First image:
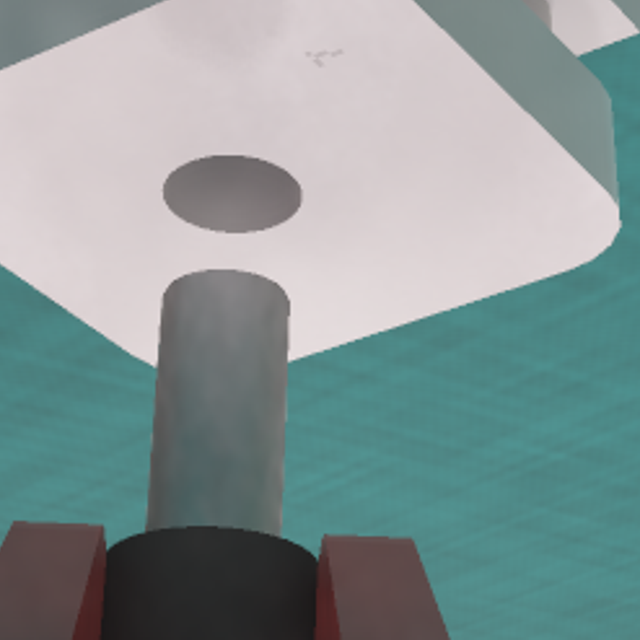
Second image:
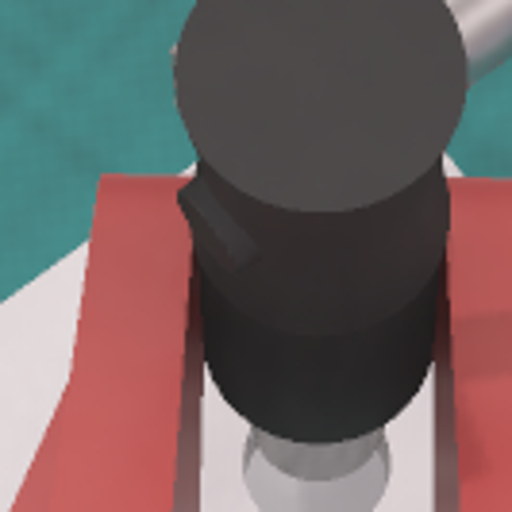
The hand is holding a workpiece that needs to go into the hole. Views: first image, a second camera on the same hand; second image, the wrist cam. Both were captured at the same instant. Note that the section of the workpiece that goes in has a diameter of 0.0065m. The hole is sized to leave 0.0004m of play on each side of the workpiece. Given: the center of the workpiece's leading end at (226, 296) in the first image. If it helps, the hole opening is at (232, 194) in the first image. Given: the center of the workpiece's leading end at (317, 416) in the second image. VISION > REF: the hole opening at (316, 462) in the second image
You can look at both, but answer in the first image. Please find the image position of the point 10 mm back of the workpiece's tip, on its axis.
(216, 485)
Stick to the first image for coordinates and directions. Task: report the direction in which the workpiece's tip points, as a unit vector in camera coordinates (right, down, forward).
[0.02, -0.83, 0.56]
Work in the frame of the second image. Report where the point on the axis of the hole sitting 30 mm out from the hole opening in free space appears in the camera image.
(317, 336)
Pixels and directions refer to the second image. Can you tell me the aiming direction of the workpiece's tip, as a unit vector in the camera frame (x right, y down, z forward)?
[0.02, 0.31, 0.95]
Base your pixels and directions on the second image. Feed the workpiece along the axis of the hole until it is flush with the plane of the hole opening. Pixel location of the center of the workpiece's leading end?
(317, 436)
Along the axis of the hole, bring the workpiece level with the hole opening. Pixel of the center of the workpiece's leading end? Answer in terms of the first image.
(231, 208)
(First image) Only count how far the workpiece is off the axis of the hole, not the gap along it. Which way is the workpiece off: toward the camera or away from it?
Away from the camera, 1 mm.
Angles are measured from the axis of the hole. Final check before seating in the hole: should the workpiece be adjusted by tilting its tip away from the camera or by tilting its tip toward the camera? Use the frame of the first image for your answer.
It should be adjusted by tilting its tip 5° away from the camera.
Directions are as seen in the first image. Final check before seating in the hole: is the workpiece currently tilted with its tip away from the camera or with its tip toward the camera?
It is tilted with its tip 5° toward the camera.
